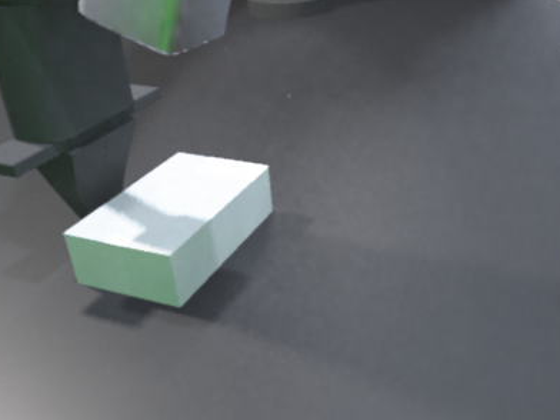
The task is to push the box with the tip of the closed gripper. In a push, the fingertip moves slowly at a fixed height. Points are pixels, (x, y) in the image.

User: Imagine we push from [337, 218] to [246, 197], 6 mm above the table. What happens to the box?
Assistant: It slides, and turns counterclockwise by about 20° (seen from above).
